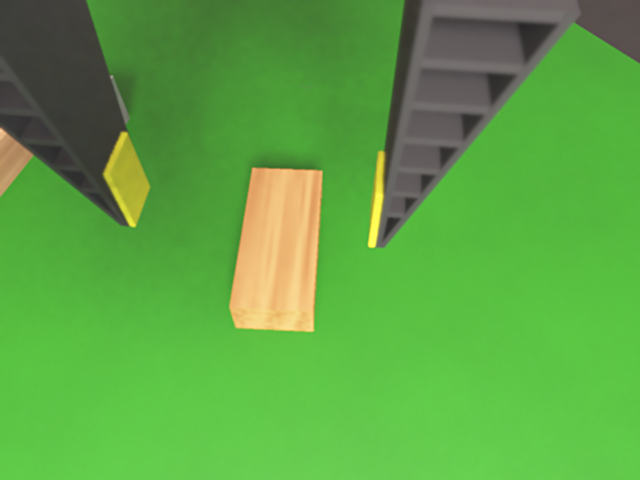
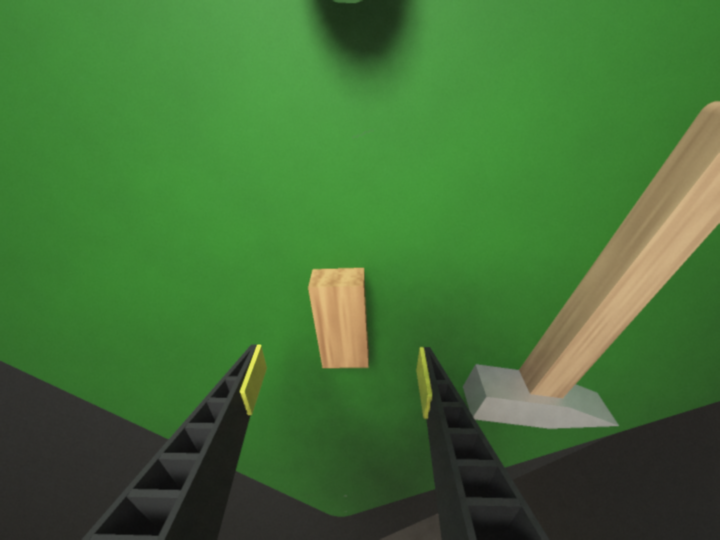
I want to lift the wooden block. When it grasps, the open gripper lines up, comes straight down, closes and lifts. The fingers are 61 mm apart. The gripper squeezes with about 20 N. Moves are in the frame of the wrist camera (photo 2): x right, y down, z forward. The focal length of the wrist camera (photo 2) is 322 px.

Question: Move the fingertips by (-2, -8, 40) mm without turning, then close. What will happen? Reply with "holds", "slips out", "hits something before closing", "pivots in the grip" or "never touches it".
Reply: holds

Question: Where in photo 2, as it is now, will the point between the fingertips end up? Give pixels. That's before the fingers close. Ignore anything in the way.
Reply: (341, 321)

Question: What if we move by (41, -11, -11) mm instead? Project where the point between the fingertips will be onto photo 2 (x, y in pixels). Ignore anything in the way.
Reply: (452, 336)

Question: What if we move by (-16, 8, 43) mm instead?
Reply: (316, 351)
